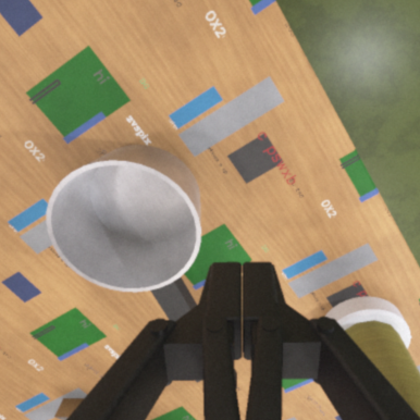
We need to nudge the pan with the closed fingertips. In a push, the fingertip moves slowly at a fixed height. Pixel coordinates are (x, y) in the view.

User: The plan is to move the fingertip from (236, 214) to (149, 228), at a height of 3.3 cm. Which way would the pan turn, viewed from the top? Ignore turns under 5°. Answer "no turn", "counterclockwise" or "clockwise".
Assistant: no turn
